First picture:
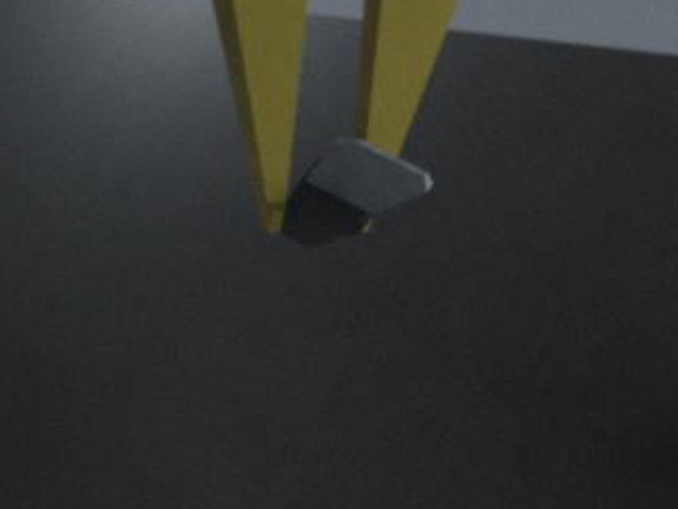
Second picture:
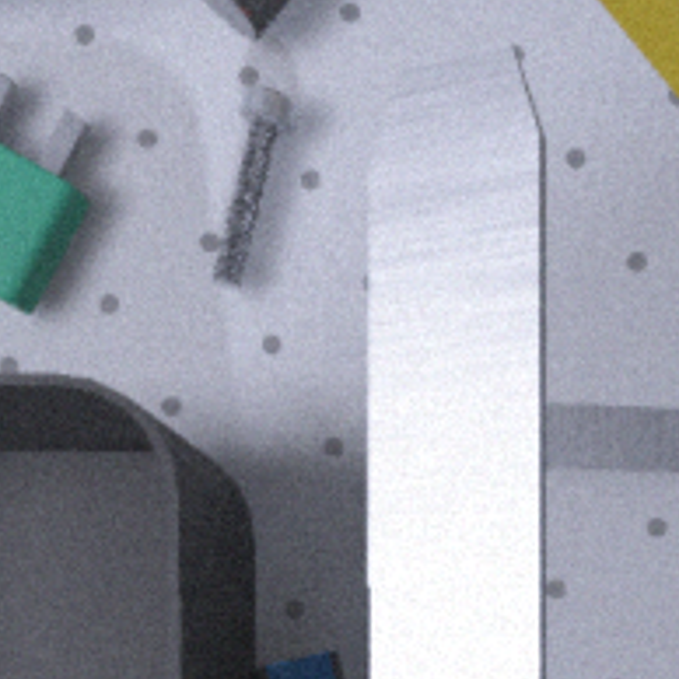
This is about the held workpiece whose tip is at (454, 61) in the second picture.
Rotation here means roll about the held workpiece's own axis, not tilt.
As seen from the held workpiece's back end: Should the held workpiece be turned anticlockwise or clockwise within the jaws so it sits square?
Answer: Clockwise
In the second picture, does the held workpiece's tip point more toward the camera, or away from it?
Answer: Away
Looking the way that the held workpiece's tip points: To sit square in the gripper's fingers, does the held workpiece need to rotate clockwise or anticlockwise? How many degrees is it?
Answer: Clockwise, 26 deg
